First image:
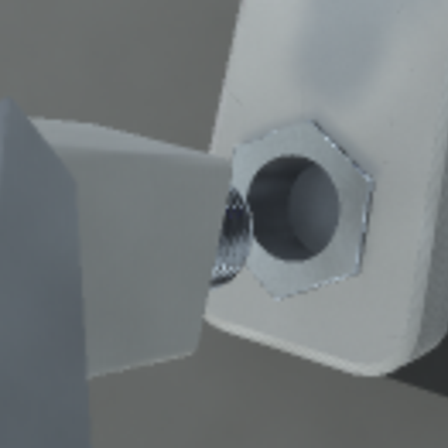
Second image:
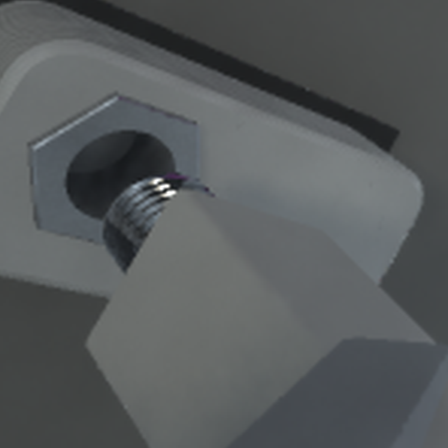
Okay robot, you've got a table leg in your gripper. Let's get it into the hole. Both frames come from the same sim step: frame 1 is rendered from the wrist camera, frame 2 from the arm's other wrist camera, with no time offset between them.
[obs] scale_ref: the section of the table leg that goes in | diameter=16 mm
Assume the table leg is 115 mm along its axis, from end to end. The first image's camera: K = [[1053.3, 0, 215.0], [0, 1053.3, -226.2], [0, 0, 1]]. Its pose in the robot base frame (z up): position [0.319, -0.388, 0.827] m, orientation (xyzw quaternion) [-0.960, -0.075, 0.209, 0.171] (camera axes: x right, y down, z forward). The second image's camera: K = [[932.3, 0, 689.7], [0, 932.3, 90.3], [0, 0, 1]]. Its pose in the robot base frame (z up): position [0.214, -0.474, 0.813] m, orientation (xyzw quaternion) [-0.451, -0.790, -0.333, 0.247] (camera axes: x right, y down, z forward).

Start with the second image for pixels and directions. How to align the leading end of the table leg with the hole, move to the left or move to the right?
right

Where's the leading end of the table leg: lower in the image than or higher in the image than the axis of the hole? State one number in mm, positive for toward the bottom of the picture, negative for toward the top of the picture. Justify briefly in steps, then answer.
Tip at x=160, y=219, hole at x=122, y=176
Gap along the axis ≈ 28.9 mm
Pushed straight in, it lands at x=106, y=153
Its miss has a component of 26.3 px toward the top of the picture
Scale that way ≈ 5.26 px/mm
Offset = 26.3 / 5.26 = 5.0 mm
So: -5.0

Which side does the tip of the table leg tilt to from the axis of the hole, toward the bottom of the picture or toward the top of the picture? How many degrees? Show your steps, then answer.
Tip at x=160, y=219
30 mm back along its center line: x=233, y=309
If it were straight, that would be at x=233, y=310
The difference has a component of 1.6 px toward the top of the picture
At about 6.41 px/mm, that's 1.6 / 6.41 = 0.2 mm
Its tail end leans asin(0.2 / 30) = 0° that way
So: 0 degrees

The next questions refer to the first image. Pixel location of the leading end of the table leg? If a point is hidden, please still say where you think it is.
x=205, y=230

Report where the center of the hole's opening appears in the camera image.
x=291, y=207

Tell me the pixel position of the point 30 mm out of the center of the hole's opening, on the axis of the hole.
x=227, y=205

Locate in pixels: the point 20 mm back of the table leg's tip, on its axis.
x=146, y=232

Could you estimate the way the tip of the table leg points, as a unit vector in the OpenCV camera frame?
[0.38, 0.36, 0.85]

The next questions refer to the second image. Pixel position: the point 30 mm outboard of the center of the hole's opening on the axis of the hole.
x=179, y=247

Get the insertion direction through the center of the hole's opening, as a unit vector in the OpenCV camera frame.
[-0.69, -0.30, 0.66]

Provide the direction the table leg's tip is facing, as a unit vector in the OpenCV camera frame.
[-0.69, -0.30, 0.66]

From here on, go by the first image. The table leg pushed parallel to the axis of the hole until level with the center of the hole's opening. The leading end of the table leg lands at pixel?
x=270, y=229

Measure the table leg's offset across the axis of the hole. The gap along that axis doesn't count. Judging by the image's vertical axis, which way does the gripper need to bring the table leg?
Up

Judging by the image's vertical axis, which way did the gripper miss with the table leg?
Down
